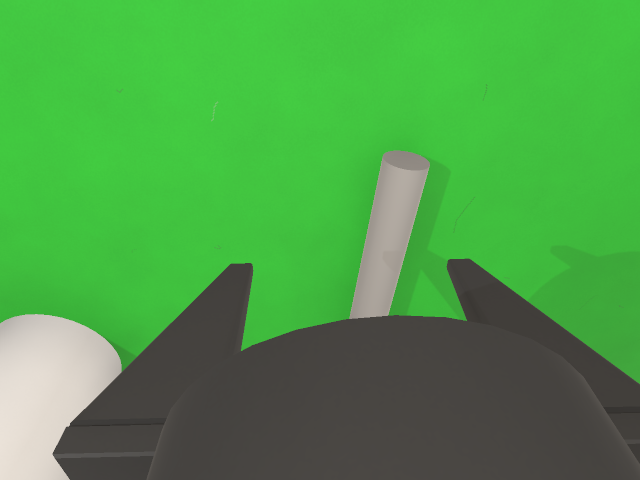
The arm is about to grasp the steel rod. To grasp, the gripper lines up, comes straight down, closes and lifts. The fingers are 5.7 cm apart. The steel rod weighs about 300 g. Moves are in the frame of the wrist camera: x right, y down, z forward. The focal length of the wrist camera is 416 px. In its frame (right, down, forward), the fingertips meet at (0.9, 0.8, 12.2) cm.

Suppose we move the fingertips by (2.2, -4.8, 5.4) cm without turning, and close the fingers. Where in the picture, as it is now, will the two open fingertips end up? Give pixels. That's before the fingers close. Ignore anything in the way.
(325, 144) and (460, 141)

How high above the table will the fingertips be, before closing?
0.6 cm

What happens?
The fingers miss it, and close on air.

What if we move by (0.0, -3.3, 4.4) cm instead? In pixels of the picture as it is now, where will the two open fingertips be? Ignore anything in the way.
(270, 178) and (413, 175)

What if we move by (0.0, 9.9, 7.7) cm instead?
(278, 465) and (398, 462)

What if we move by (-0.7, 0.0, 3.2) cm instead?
(247, 261) and (400, 258)

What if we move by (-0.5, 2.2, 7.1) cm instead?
(266, 304) and (389, 302)

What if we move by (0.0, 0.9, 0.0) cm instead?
(252, 298) and (447, 293)

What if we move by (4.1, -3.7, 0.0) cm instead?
(391, 141) and (585, 138)

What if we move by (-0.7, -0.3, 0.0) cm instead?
(228, 257) and (422, 253)
